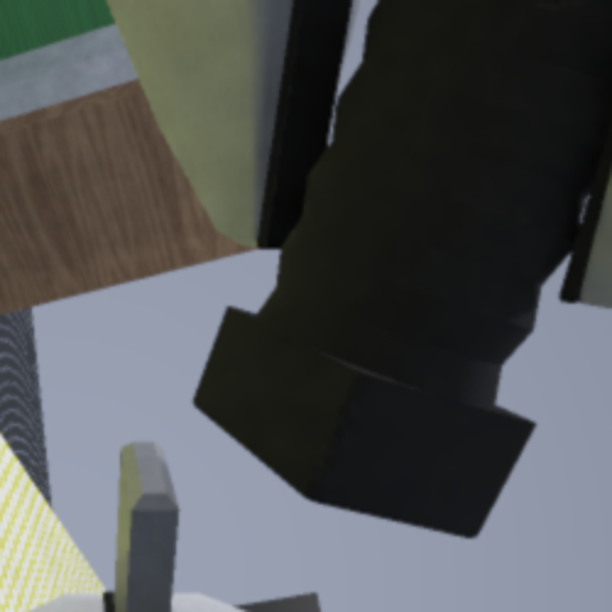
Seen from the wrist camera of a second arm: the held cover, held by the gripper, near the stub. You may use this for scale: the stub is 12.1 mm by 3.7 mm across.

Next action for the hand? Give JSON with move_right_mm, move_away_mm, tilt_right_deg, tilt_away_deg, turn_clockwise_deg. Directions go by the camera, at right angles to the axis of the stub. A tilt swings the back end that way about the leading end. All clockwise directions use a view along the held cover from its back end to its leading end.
{"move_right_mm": -13.0, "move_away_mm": 3.4, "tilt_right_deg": -15, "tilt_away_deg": -11, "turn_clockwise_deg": 11}
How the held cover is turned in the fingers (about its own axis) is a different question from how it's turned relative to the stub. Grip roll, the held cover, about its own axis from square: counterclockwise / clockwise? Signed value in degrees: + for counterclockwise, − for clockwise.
-26
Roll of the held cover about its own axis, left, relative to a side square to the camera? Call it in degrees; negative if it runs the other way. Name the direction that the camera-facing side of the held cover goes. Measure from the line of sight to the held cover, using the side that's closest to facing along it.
-33
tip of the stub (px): (148, 466)
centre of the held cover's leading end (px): (318, 465)
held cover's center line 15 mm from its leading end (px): (406, 262)
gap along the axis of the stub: 3 mm
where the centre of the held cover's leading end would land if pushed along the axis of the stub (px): (312, 498)
